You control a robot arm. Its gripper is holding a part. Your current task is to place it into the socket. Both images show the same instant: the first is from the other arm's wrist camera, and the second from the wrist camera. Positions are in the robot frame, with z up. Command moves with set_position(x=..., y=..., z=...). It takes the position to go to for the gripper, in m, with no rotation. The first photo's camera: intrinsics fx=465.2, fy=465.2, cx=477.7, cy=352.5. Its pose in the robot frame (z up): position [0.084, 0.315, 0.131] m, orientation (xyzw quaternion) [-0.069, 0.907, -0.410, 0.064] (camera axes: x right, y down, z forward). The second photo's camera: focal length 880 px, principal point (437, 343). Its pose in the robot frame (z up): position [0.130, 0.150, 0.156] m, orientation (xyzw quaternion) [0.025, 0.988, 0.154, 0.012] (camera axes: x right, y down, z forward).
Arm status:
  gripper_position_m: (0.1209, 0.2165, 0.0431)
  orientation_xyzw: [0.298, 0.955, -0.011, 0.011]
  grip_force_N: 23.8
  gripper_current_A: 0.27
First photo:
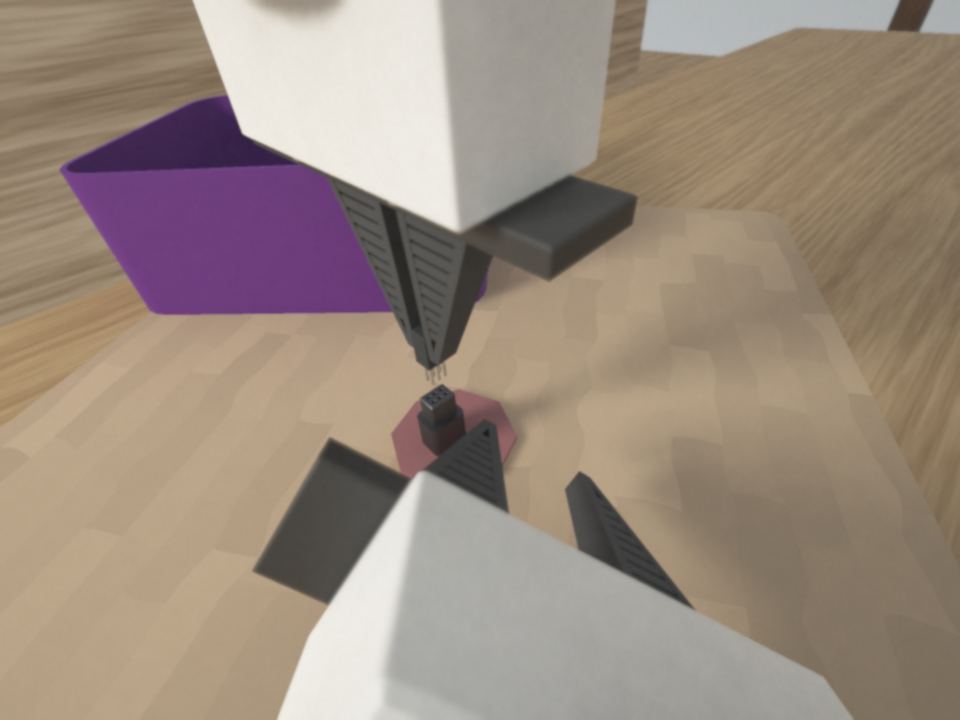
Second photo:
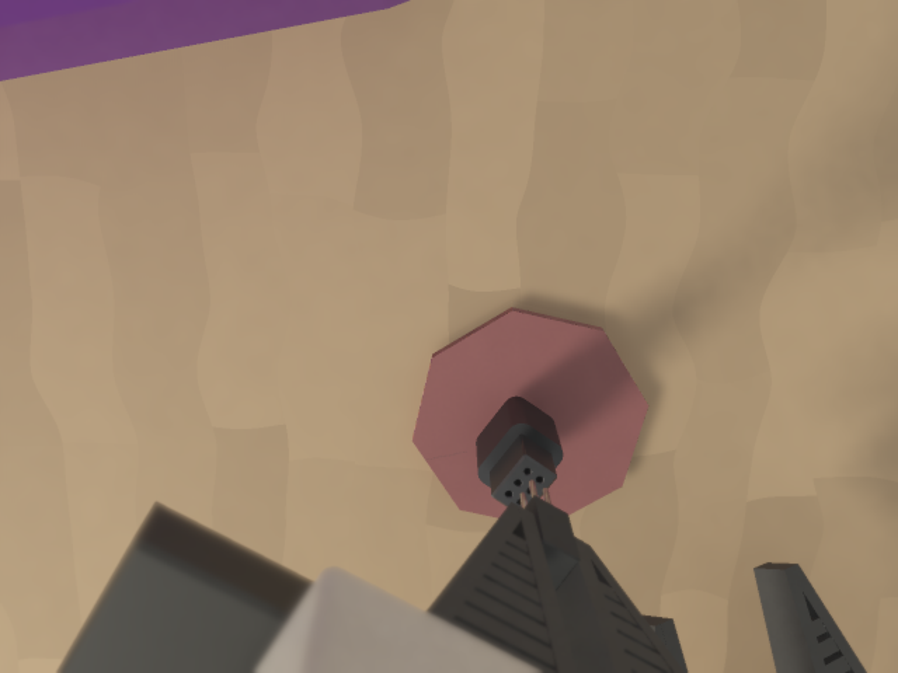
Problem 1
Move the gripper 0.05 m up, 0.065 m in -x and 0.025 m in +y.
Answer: set_position(x=0.0559, y=0.2415, z=0.0931)
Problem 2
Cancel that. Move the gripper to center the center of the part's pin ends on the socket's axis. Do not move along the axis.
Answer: set_position(x=0.1212, y=0.2179, z=0.0431)
